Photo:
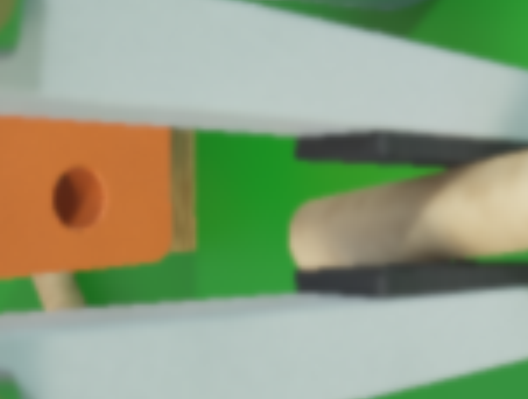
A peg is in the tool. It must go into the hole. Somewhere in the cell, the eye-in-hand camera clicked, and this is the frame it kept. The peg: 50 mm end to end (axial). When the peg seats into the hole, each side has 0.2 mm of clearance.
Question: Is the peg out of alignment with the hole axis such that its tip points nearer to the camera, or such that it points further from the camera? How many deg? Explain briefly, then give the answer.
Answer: Tip at (317, 239)
20 mm back along its center line: (443, 216)
If it were straight, that would be at (454, 249)
The difference has a component of 10.9 px nearer to the camera
At about 7.24 px/mm, that's 10.9 / 7.24 = 1.5 mm
Its rear end leans asin(1.5 / 20) = 4° that way, so its tip points further from the camera
Final answer: Further, 4°
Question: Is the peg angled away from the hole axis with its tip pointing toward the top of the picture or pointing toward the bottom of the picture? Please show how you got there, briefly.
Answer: Tip at (317, 239)
20 mm back along its center line: (443, 216)
If it were straight, that would be at (454, 249)
The difference has a component of 32.7 px toward the top of the picture
At about 10.84 px/mm, that's 32.7 / 10.84 = 3.0 mm
Its rear end leans asin(3.0 / 20) = 9° that way, so its tip points toward the bottom of the picture
Final answer: Down
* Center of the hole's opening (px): (80, 198)
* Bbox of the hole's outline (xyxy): [54, 167, 105, 229]
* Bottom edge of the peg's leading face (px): (319, 273)
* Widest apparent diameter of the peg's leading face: 68 px
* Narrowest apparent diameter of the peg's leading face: 52 px
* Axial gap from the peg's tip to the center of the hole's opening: 52.8 mm
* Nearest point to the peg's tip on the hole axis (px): (308, 208)
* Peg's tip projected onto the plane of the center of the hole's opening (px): (88, 221)
